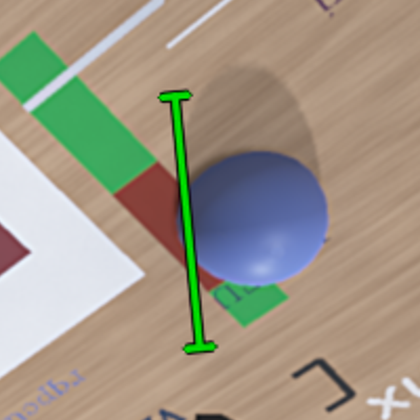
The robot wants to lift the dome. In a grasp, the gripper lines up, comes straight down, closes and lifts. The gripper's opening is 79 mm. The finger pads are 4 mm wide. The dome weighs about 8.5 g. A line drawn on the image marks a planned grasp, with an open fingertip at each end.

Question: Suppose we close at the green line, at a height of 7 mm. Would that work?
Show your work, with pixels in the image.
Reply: Open fingertips: (174, 96) and (199, 347)
Way in: clear.
The fingers overlap it by 3 mm from their tips.
They only catch its edge, so the first finger pushes it aside.
Answer: No.
